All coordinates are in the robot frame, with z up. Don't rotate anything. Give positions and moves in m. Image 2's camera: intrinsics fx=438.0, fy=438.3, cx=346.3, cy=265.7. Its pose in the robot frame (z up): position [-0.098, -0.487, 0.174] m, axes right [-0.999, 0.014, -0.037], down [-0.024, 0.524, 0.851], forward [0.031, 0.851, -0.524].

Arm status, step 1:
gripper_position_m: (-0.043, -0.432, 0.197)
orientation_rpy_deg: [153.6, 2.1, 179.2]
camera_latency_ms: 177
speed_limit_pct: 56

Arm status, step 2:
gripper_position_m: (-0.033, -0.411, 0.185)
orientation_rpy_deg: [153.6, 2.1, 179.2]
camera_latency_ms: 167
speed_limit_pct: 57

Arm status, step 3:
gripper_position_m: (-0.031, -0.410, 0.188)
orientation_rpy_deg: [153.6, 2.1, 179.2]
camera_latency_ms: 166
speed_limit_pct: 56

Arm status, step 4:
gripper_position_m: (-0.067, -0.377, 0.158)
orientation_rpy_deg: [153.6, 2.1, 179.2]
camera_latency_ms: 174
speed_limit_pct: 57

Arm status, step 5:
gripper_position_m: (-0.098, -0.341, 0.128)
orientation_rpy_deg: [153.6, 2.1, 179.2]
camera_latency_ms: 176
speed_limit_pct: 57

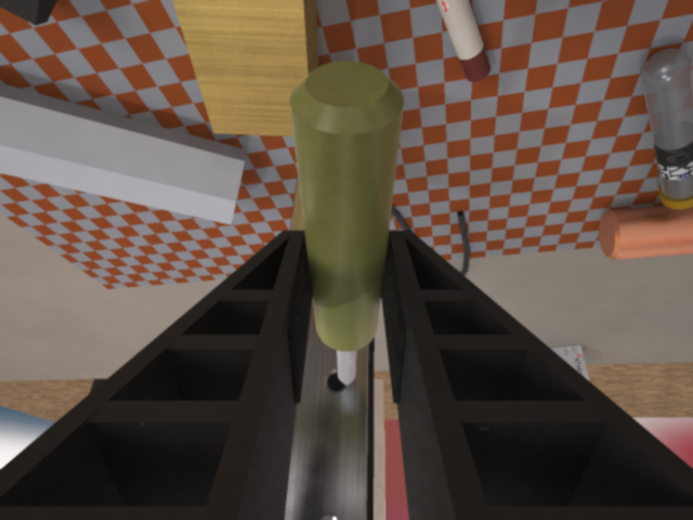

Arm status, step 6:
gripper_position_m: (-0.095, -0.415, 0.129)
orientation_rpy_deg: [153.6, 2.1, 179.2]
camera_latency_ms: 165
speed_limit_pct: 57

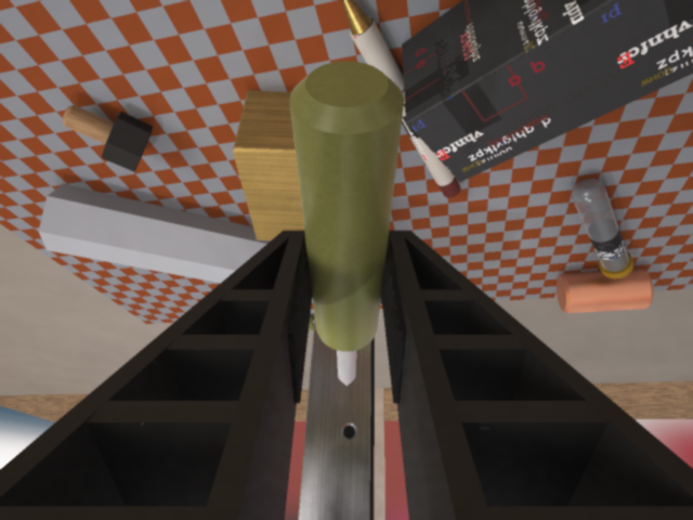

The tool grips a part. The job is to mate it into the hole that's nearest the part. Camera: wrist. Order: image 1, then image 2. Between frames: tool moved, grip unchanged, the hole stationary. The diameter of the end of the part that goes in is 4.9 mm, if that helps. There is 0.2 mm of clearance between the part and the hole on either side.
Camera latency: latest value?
165 ms
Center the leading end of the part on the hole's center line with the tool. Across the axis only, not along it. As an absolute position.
(-0.095, -0.415, 0.127)
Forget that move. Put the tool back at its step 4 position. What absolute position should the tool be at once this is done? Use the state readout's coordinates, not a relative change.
(-0.067, -0.377, 0.158)
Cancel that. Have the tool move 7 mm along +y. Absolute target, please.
(-0.095, -0.408, 0.129)
